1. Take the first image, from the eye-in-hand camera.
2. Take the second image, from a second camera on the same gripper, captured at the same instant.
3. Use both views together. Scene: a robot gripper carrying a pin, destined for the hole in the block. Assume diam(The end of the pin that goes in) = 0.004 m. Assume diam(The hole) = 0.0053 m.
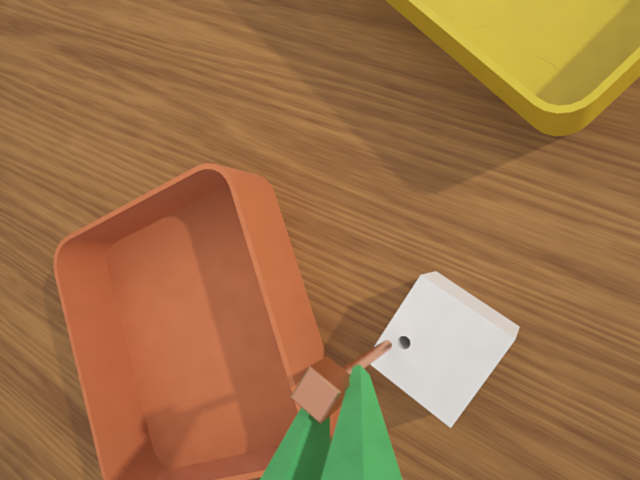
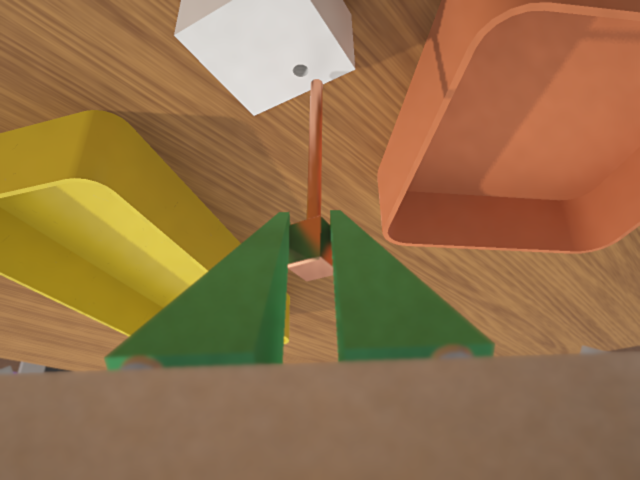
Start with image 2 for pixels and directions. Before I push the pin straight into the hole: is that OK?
Not yet. Shift the pin 5 mm left and 2 mm to the near side. Then slide it straight in.
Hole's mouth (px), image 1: [403, 342]
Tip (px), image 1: [387, 345]
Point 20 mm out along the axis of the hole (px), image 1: [388, 353]
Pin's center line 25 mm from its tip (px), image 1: [367, 359]
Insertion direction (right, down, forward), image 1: [0.42, 0.01, 0.91]
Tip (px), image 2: [316, 83]
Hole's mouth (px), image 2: [300, 70]
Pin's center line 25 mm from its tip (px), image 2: [315, 141]
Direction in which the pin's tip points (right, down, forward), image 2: [0.01, -0.87, 0.50]
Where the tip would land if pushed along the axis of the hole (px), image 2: [316, 75]
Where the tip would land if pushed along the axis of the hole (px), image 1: [390, 343]
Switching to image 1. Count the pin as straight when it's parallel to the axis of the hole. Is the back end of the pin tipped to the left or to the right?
right
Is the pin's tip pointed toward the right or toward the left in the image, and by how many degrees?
Toward the left, 1.7°
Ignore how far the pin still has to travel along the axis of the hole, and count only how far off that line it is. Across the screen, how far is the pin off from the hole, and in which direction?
5 mm to the left
